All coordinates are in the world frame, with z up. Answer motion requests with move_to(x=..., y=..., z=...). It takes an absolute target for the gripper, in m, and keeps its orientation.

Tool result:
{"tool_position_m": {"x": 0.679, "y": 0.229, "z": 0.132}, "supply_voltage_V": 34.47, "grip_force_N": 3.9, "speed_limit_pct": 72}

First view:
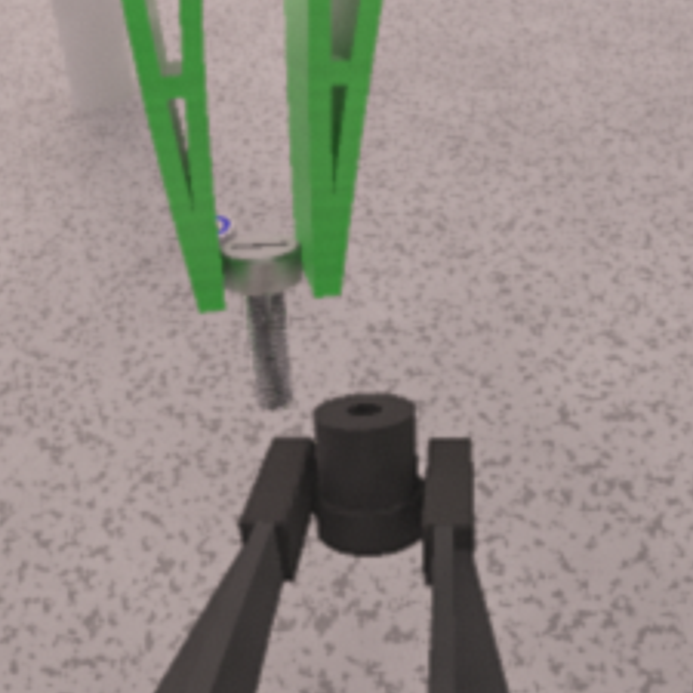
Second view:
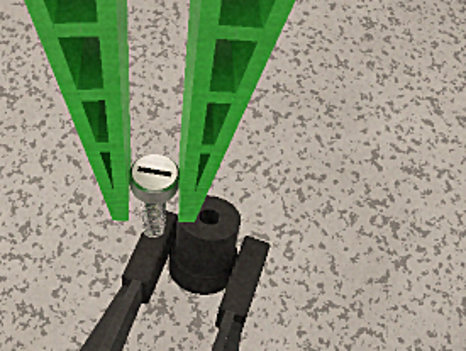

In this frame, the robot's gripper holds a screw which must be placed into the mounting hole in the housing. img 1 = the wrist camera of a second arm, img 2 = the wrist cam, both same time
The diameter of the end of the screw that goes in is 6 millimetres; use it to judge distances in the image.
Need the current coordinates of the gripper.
{"x": 0.679, "y": 0.229, "z": 0.132}
